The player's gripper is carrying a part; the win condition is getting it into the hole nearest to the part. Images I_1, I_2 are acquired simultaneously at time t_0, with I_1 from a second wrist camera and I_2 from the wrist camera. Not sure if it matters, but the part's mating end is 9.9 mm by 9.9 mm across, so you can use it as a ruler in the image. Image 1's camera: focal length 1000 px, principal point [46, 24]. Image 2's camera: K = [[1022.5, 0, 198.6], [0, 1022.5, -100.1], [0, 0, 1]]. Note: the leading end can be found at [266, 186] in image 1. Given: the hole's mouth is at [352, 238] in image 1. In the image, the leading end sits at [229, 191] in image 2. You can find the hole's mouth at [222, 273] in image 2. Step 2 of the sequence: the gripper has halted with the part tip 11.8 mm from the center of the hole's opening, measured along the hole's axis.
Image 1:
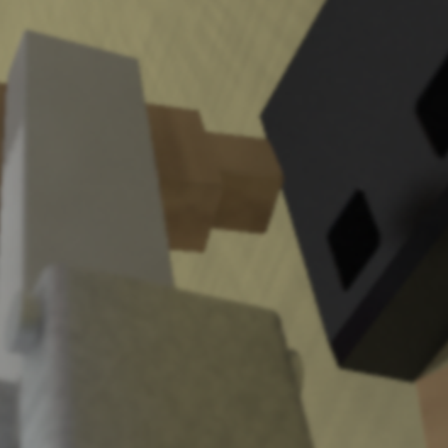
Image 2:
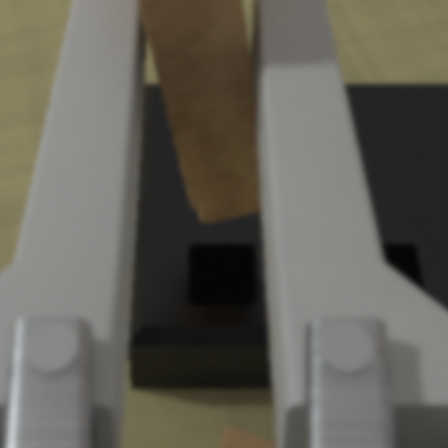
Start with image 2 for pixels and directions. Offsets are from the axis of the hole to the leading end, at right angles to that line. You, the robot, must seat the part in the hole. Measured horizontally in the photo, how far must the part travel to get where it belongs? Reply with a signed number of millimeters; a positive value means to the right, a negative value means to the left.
-0.7 mm
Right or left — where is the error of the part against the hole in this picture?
Right
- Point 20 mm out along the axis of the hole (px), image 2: [224, 185]
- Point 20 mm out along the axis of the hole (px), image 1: [215, 207]
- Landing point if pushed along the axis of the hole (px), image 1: [344, 204]
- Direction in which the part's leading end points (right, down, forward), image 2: [0.15, 0.81, 0.57]
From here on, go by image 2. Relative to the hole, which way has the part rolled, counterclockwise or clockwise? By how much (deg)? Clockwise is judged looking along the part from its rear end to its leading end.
Counterclockwise, 8°
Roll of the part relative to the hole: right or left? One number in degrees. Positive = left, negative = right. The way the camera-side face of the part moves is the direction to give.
-8
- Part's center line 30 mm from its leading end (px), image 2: [199, 42]
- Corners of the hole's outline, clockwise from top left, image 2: [187, 243], [256, 243], [259, 304], [187, 304]
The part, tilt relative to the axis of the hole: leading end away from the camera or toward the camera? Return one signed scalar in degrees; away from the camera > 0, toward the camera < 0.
0
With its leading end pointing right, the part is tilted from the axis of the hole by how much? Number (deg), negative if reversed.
9
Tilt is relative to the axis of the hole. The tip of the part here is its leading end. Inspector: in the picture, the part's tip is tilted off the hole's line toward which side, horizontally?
Right
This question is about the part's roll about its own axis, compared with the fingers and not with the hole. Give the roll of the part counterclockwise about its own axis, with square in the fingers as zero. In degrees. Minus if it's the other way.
8
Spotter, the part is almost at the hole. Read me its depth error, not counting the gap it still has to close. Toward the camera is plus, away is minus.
-5.6 mm
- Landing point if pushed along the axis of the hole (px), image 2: [228, 241]
